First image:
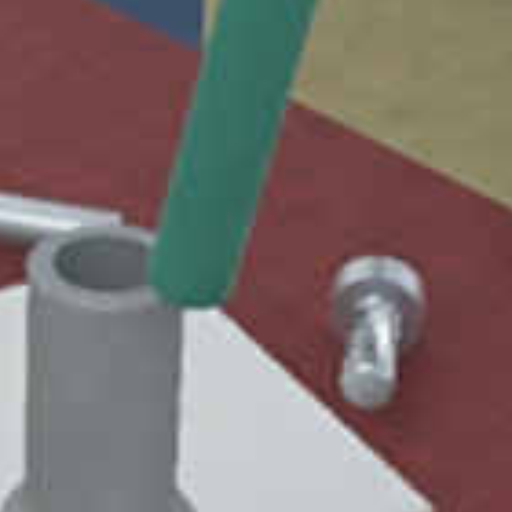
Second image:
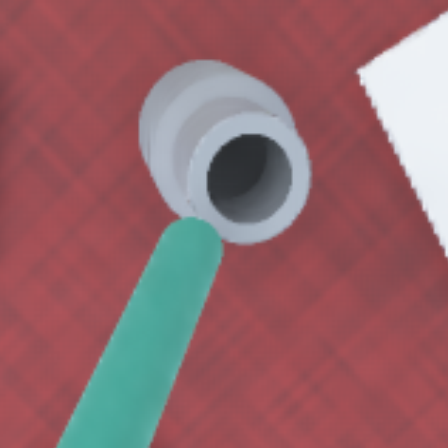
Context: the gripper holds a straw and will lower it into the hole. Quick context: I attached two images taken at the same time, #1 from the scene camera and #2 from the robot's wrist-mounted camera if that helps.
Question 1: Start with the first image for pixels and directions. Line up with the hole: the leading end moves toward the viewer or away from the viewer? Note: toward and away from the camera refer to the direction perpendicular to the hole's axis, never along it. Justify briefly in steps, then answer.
Leading end at [189, 279], hole at [107, 263]
Gap along the axis ≈ 3.8 mm
Pushed straight in, it lands at [188, 308]
Its miss has a component of 41.0 px toward the viewer
Scale that way ≈ 4.83 px/mm
Offset = 41.0 / 4.83 = 8.5 mm
=> Away
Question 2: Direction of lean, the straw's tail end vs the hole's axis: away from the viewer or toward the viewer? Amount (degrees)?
Toward, 12°
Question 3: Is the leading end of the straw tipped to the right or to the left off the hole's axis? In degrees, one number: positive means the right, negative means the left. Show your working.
Leading end at [189, 279]
30 mm back along its center line: [248, 69]
If it were straight, that would be at [201, 30]
The difference has a component of 47.2 px to the right
At about 9.83 px/mm, that's 47.2 / 9.83 = 4.8 mm
Its tail end leans asin(4.8 / 30) = 9° that way, so its leading end points to the left
=> -9
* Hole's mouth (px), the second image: [249, 179]
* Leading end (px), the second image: [190, 249]
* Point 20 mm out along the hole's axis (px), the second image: [266, 197]
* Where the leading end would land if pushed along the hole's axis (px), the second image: [188, 245]
